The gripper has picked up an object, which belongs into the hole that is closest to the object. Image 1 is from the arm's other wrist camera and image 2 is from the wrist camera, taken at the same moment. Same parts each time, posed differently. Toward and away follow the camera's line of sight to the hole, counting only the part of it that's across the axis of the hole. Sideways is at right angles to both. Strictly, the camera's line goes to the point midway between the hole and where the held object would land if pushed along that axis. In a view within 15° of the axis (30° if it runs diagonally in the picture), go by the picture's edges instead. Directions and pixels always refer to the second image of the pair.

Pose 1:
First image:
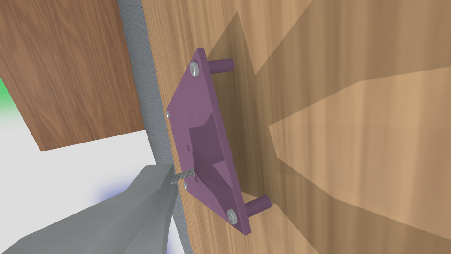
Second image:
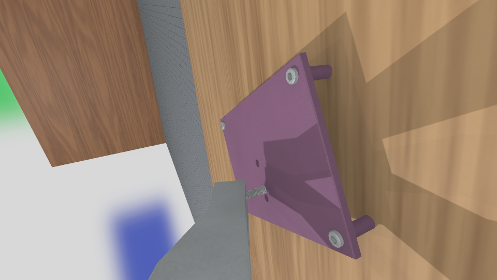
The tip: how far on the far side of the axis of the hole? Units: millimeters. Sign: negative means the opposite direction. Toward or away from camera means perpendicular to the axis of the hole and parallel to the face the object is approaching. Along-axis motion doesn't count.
-3.4
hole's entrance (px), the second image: (266, 198)
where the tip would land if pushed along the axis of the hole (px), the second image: (265, 188)

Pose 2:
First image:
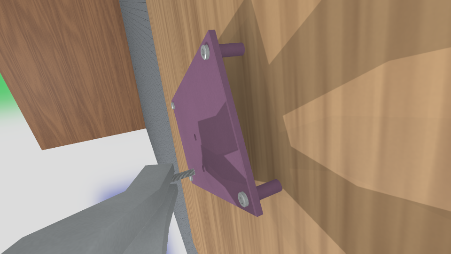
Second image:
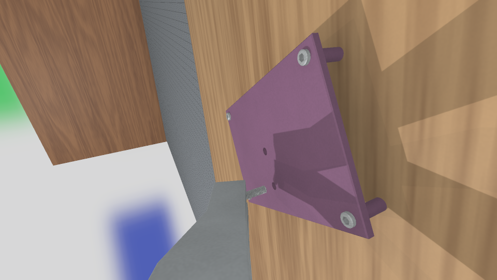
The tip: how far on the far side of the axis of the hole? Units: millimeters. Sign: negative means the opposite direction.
0.0
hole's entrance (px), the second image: (274, 186)
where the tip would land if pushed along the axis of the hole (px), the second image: (274, 186)

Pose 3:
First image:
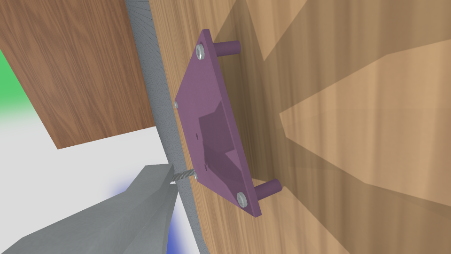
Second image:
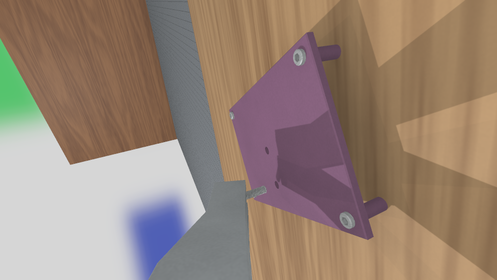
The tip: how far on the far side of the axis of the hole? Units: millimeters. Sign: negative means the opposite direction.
0.0
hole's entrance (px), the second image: (276, 184)
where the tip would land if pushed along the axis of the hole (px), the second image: (276, 184)

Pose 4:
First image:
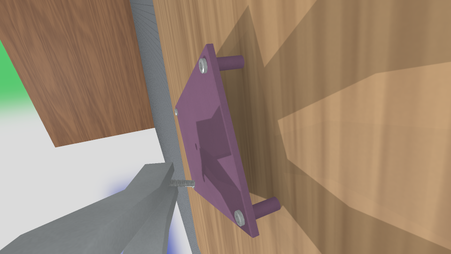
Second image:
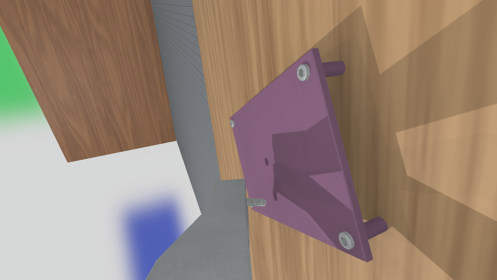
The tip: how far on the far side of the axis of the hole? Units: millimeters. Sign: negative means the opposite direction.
3.1
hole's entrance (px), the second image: (275, 197)
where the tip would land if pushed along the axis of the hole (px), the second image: (273, 199)
